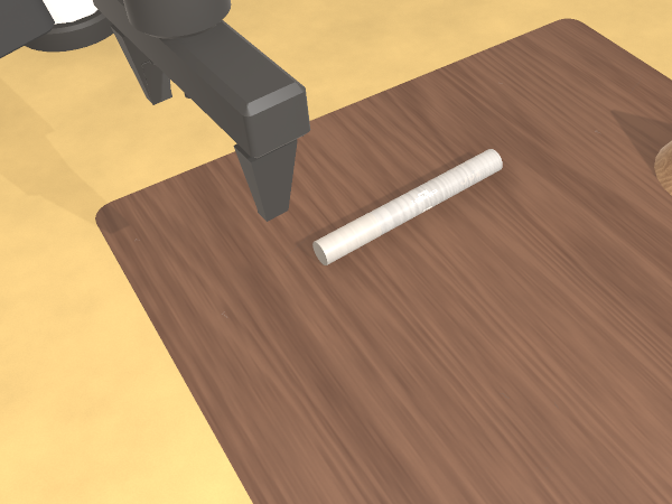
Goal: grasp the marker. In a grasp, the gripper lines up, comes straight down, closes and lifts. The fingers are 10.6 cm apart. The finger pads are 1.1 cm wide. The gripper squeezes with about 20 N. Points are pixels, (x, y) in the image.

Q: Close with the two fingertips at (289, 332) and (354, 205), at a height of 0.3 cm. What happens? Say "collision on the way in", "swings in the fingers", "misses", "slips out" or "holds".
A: slips out
